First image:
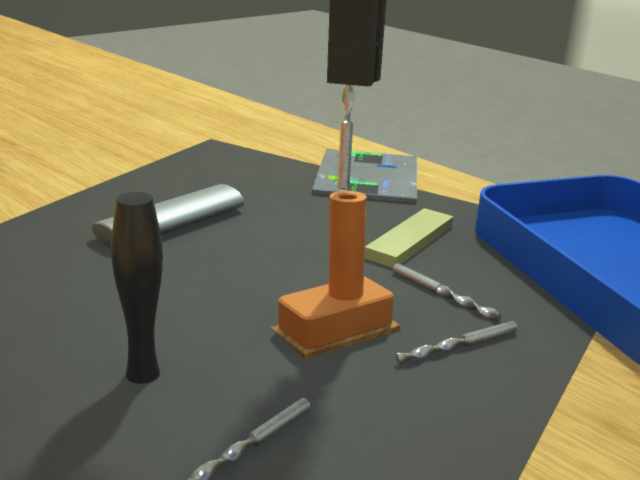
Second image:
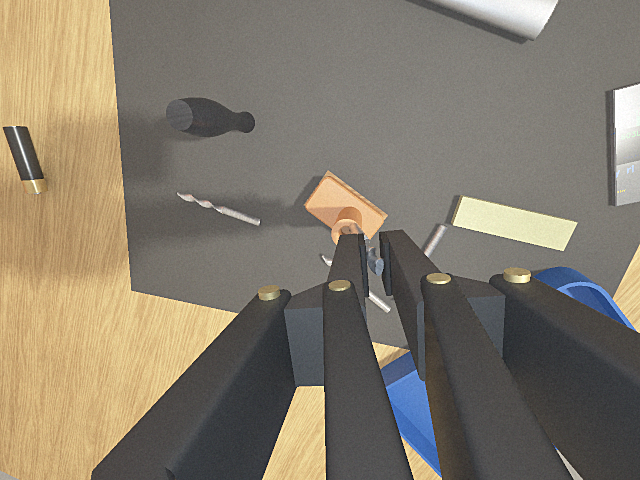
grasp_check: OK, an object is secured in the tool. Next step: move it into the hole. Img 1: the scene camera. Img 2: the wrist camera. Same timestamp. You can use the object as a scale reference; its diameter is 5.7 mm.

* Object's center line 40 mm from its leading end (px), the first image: (348, 98)
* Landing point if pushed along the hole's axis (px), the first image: (343, 192)
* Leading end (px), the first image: (343, 188)
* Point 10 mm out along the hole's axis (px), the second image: (345, 238)
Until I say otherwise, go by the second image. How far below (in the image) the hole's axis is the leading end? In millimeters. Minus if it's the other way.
-3.8
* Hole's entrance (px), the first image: (348, 196)
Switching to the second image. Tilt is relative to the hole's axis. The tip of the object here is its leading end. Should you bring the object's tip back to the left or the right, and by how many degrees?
The right, 9°
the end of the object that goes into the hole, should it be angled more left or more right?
right
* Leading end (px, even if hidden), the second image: (353, 227)
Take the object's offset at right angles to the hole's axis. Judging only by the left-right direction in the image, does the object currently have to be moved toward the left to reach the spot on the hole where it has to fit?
Yes
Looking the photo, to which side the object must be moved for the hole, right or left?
Left
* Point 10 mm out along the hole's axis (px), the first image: (348, 174)
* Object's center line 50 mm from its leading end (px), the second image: (370, 253)
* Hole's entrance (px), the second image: (346, 233)
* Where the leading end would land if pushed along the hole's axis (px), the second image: (354, 227)
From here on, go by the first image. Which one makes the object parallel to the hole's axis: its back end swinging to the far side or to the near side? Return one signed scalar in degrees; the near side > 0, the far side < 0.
8
